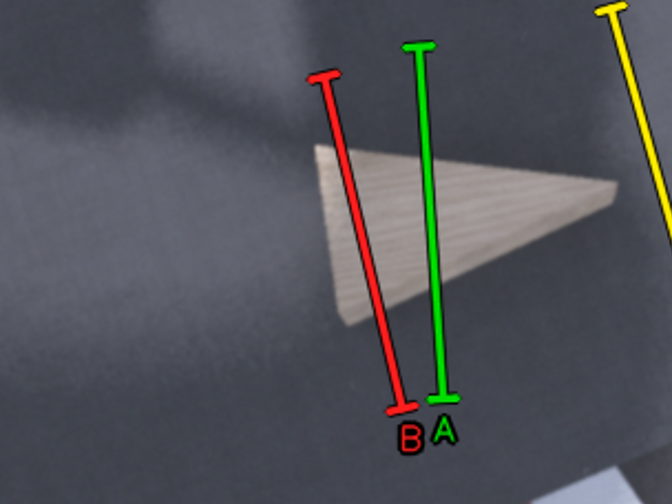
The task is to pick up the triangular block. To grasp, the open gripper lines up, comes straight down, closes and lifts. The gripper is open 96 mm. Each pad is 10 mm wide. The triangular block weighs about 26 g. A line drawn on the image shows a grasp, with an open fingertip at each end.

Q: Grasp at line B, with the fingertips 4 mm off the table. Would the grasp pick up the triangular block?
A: Yes
